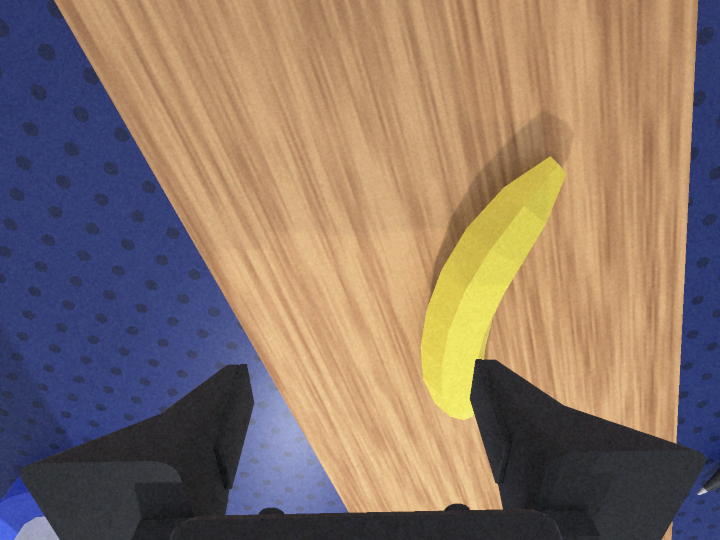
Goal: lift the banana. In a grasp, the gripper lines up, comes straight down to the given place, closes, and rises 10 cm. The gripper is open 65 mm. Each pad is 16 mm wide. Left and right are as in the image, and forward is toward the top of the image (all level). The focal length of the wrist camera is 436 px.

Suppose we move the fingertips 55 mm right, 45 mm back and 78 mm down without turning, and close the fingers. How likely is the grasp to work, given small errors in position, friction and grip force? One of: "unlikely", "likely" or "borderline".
likely
